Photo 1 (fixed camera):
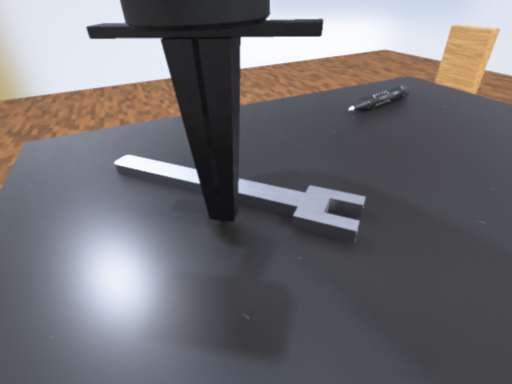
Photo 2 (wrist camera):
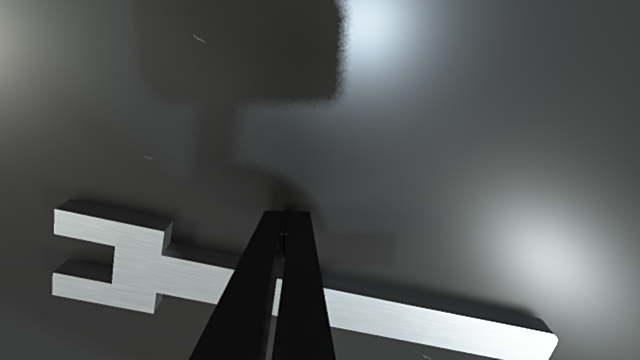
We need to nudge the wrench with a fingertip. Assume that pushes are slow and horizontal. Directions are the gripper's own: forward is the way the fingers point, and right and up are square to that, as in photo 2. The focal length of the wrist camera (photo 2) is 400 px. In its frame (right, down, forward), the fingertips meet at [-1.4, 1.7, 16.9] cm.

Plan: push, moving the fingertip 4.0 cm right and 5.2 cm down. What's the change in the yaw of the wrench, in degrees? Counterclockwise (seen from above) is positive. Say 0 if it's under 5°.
-11

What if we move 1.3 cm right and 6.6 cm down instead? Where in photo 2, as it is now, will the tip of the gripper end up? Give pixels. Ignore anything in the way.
[314, 346]

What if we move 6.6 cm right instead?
[442, 224]
